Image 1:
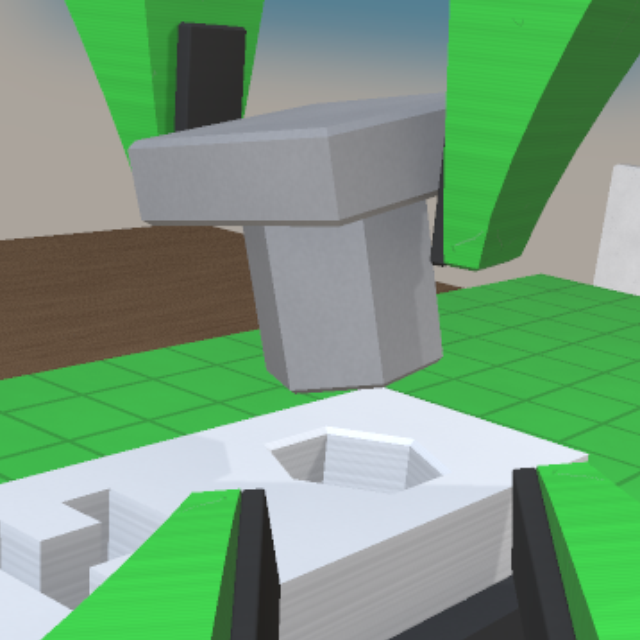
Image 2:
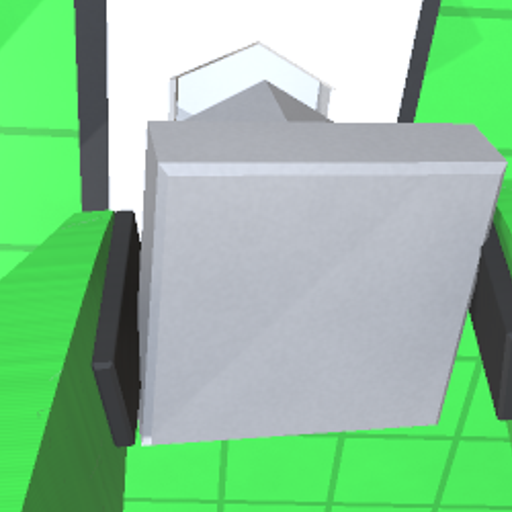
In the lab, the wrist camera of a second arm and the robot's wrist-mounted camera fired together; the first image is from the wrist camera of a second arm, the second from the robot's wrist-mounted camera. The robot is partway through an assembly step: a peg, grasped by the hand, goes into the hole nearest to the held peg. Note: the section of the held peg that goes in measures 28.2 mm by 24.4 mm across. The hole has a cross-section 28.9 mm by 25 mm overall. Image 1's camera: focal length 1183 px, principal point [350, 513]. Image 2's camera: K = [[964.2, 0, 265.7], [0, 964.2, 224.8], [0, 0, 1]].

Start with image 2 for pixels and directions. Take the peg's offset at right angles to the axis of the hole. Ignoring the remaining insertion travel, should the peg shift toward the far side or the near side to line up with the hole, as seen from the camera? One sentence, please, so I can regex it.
It should shift toward the far side.
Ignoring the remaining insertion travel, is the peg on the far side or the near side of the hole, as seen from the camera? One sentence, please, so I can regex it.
It is on the near side.
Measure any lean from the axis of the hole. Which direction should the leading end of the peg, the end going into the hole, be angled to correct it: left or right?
right
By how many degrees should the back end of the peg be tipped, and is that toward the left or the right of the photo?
11°, toward the left.
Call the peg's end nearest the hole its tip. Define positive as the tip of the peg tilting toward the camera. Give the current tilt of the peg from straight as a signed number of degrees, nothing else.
-7
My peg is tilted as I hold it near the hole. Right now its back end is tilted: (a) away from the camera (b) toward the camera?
b
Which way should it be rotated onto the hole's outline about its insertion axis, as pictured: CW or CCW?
CCW
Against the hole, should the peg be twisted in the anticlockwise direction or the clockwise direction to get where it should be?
anticlockwise
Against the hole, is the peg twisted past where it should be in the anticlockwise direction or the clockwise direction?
clockwise
